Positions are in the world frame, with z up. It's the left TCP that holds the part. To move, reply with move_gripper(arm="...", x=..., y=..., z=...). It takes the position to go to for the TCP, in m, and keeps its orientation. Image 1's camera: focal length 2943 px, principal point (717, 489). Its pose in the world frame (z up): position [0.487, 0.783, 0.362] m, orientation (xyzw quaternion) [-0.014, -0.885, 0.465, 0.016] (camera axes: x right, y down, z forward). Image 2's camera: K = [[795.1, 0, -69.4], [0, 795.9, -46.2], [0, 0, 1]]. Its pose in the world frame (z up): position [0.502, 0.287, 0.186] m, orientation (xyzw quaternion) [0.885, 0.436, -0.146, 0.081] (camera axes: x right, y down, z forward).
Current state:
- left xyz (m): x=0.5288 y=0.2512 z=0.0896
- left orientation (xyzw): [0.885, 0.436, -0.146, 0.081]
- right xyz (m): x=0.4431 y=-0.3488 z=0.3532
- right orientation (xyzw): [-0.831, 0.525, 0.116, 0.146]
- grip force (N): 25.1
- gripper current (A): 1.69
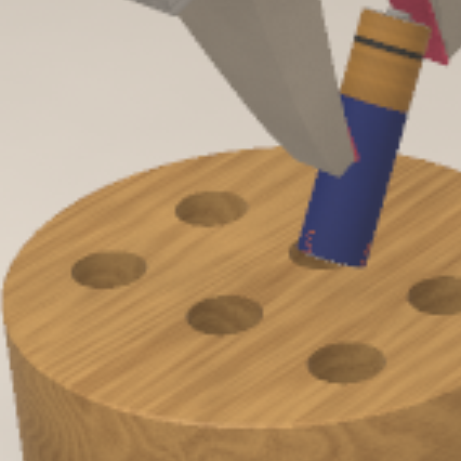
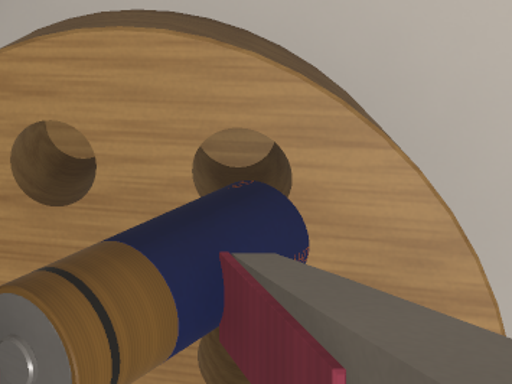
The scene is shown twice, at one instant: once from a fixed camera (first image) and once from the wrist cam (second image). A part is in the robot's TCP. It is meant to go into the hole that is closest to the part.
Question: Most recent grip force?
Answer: 25.1 N

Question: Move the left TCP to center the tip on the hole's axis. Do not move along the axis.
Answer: move_gripper(arm="left", x=0.5272, y=0.2504, z=0.0896)

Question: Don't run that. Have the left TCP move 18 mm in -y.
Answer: move_gripper(arm="left", x=0.5288, y=0.2332, z=0.0896)
